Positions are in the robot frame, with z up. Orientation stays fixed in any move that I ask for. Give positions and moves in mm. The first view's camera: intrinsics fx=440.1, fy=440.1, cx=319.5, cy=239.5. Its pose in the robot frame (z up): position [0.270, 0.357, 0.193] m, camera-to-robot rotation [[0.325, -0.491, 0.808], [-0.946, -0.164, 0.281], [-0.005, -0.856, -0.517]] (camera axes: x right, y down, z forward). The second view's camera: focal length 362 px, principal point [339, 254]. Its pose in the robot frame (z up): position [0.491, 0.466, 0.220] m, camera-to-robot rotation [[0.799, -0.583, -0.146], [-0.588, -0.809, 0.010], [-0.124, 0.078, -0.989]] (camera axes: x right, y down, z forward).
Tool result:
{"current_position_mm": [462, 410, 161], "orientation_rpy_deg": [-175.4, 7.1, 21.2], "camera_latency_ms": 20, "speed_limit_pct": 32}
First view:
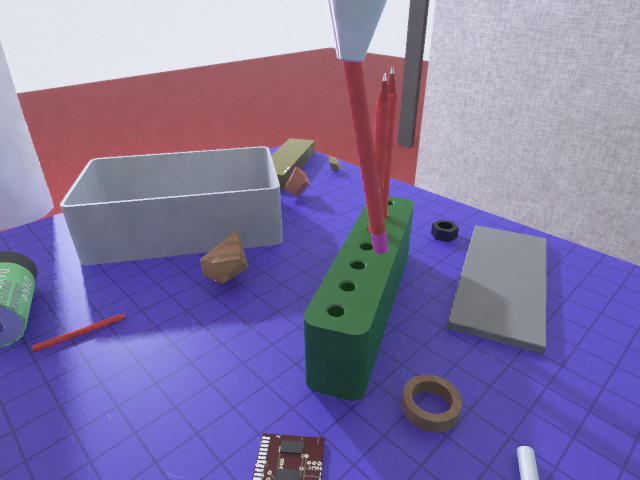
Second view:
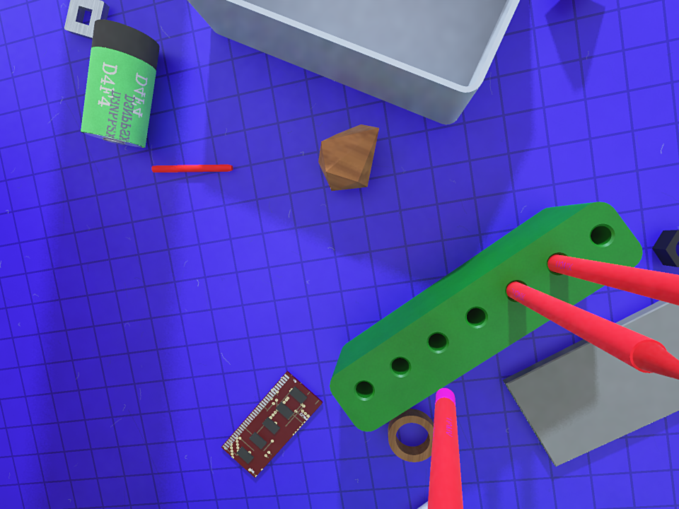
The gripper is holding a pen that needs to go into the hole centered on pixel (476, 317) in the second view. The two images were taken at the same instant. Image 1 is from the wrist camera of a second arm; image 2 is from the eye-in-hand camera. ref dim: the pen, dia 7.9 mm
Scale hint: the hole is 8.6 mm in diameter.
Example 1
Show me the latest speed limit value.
32%
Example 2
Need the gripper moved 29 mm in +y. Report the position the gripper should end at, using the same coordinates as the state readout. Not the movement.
[462, 439, 161]
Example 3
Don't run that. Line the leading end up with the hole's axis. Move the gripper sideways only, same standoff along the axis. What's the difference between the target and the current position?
[31, 15, 0]
